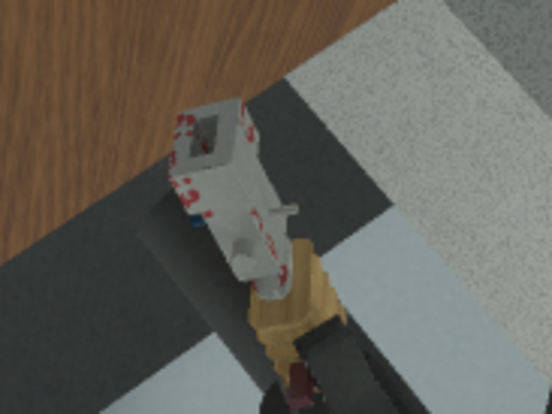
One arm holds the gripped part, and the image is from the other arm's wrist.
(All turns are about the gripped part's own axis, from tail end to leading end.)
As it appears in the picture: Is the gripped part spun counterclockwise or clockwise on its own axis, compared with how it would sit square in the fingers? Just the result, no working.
Clockwise
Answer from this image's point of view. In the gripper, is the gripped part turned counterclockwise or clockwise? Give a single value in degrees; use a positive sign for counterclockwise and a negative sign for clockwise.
-30
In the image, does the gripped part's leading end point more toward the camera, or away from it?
Toward
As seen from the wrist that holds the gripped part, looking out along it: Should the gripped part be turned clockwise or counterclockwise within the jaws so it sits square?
Clockwise
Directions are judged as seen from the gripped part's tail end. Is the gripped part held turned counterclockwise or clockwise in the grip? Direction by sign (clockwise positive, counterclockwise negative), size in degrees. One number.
-30
